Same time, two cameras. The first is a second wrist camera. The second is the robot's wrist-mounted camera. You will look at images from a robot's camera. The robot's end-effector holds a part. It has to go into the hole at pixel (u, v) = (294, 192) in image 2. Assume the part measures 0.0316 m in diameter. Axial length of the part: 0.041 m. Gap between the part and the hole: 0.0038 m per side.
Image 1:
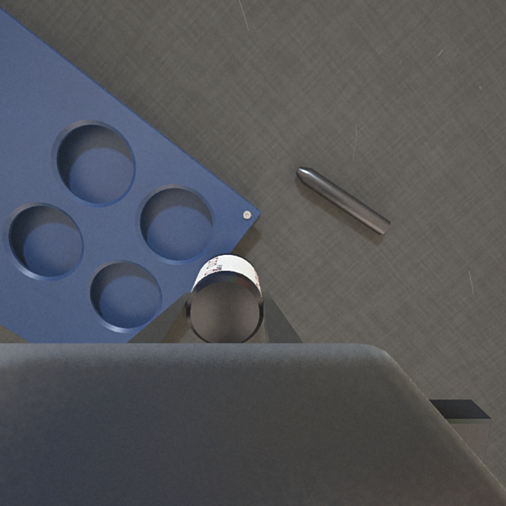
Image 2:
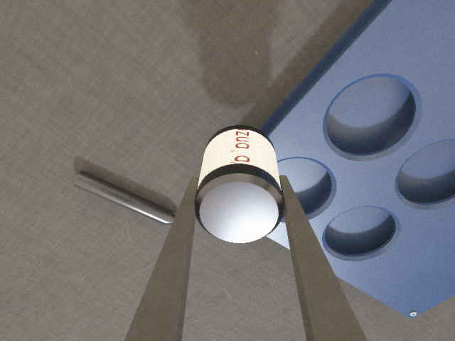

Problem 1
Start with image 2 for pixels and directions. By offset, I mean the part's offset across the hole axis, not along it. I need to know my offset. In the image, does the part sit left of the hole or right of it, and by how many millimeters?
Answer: Left of it, 23.2 mm
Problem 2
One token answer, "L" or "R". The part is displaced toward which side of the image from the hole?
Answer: L
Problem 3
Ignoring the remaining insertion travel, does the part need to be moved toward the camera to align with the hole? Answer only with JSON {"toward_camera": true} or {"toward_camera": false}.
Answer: {"toward_camera": false}
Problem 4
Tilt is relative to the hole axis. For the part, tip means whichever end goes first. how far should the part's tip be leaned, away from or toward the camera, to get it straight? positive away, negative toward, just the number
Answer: -2°
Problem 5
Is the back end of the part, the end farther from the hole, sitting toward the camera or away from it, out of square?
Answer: Toward the camera
